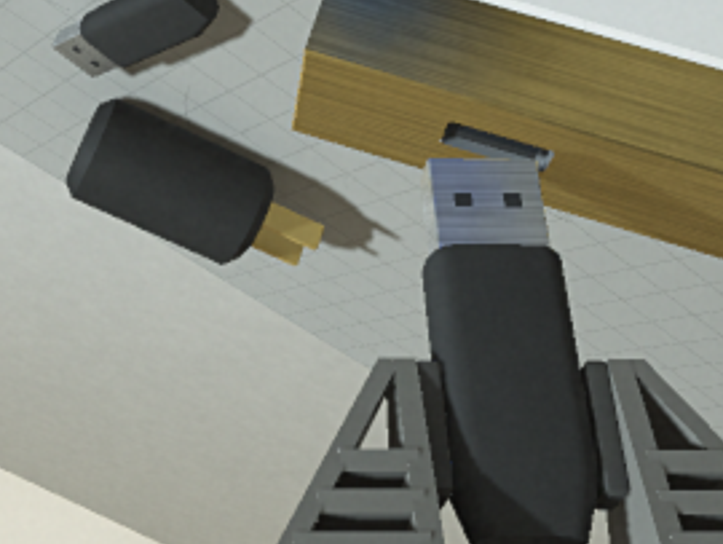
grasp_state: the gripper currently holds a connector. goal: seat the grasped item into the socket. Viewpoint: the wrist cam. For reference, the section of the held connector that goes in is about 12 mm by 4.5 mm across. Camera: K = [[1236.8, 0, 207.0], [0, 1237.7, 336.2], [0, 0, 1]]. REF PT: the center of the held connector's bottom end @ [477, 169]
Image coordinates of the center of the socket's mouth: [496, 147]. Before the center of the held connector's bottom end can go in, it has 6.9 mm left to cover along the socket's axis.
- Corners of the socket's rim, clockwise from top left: [448, 120], [555, 152], [543, 173], [439, 142]
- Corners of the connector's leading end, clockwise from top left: [427, 156], [536, 157], [526, 182], [419, 181]
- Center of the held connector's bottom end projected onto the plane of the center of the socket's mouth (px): [491, 118]
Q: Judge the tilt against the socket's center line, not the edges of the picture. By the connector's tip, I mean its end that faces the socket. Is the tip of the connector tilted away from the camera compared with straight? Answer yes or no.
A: yes
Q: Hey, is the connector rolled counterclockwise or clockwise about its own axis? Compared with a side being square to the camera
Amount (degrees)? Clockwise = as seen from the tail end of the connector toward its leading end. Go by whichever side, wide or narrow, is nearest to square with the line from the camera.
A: Clockwise, 16.9°
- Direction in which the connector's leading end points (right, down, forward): [-0.01, -0.87, 0.48]
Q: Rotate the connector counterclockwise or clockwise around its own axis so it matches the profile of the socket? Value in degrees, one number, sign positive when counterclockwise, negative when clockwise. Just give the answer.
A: -1.1
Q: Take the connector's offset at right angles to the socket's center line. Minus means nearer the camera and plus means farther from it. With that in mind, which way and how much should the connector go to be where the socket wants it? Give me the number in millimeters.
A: +5.6 mm
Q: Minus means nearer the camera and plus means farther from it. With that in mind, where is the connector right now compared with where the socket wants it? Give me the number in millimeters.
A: -5.6 mm
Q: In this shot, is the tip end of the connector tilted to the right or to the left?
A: It's tilted to the left.
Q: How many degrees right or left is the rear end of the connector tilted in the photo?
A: 19.0° right.
